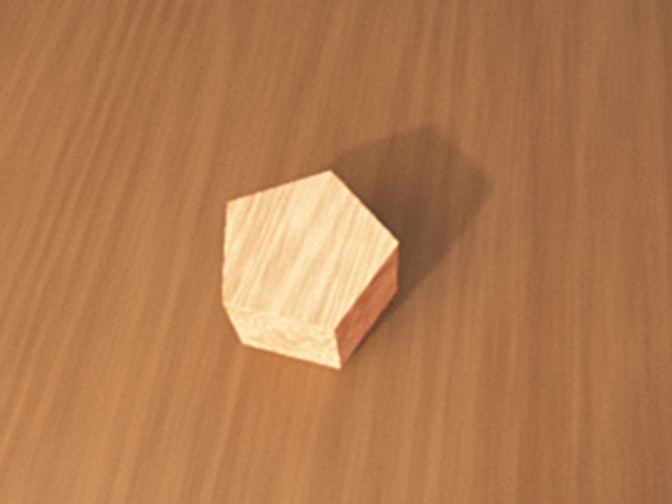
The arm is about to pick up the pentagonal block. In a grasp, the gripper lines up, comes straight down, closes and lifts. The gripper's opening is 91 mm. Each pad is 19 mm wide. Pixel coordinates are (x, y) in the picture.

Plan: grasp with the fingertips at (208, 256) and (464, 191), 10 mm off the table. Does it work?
Yes.
